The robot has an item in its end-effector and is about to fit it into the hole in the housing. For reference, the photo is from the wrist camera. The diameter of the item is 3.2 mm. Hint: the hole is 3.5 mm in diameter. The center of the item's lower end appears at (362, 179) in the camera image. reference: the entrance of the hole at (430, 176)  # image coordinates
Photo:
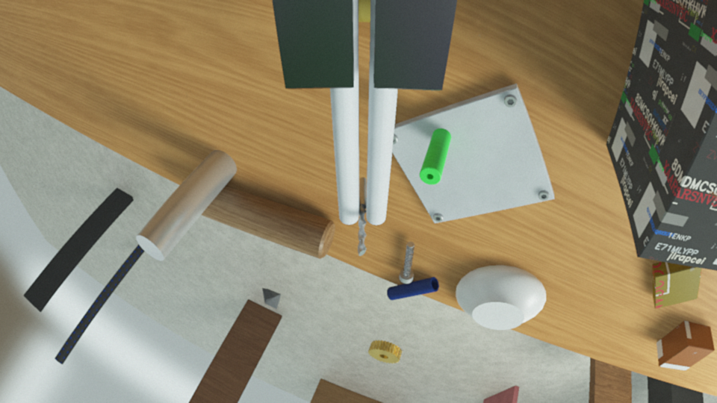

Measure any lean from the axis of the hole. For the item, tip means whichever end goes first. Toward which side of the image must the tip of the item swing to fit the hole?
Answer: Right
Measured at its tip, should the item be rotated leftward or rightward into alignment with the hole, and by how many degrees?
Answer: Rightward, 14°
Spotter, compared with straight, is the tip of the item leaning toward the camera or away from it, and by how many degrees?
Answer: Away from the camera, 16°
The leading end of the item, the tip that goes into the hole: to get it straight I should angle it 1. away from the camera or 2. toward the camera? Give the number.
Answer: 2
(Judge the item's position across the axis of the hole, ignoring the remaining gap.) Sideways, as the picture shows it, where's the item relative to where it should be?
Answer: Too far left
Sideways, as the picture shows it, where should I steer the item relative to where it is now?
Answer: Further right
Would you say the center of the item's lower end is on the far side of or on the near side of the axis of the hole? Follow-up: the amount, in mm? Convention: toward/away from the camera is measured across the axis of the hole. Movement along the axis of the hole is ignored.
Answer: 7.2 mm to the far side
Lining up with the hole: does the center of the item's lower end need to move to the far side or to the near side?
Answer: Near side
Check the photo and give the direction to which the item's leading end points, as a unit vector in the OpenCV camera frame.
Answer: [0.02, -0.53, 0.85]
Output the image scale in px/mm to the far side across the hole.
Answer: 1.6
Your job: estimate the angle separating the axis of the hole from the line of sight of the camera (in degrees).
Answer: 40
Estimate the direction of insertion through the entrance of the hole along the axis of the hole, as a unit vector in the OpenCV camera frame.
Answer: [0.33, -0.66, 0.68]
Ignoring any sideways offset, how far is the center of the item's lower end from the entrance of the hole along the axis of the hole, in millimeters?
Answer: 12.0 mm
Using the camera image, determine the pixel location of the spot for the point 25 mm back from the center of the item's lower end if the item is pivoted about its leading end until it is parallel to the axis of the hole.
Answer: (343, 216)
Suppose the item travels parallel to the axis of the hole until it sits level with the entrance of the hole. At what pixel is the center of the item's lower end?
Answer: (370, 164)
